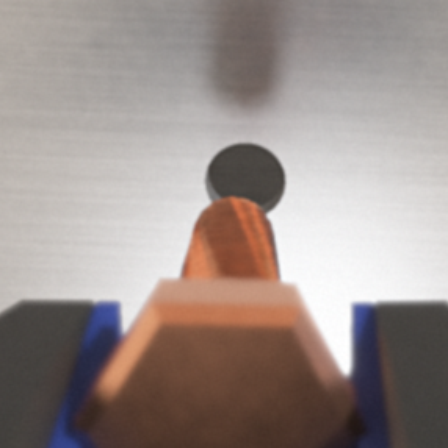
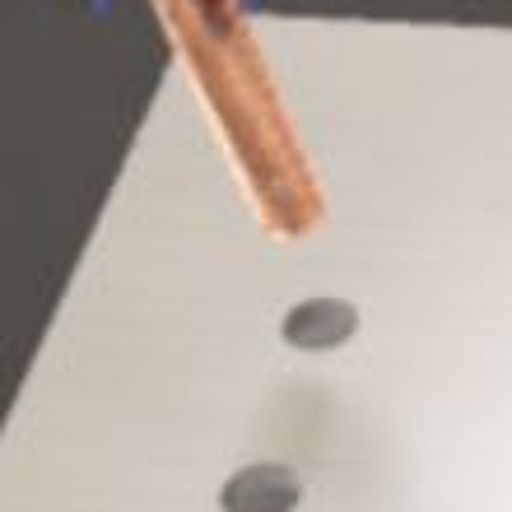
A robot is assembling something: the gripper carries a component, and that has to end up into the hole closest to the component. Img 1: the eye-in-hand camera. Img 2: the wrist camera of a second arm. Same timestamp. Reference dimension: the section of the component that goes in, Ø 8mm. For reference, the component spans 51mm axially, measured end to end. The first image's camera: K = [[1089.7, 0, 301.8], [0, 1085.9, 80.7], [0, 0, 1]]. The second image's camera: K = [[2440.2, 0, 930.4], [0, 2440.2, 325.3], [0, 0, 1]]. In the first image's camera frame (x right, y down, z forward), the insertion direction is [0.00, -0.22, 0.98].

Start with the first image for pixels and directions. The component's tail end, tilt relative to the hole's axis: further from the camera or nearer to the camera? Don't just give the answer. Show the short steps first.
If it were straight, the component would be seen about 21° from end-on
It's seen about 11° from end-on
Its tail end leans 21 - 11 = 10° nearer to the camera, so its tip points further from the camera
Answer: Nearer
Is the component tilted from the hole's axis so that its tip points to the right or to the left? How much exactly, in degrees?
1° left
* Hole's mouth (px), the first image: (245, 181)
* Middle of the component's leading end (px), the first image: (233, 237)
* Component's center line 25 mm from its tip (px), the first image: (229, 303)
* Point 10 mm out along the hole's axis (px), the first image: (240, 212)
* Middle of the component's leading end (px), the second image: (292, 212)
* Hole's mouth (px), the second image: (320, 324)
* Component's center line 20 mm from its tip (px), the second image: (240, 100)
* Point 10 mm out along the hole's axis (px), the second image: (305, 264)
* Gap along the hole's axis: 18.8 mm
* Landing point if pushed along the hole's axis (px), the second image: (321, 327)
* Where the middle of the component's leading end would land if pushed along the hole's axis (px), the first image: (243, 176)
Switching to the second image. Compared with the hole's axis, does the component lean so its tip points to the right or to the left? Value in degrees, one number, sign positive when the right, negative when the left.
+7
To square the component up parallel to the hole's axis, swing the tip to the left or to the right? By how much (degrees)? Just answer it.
7° left
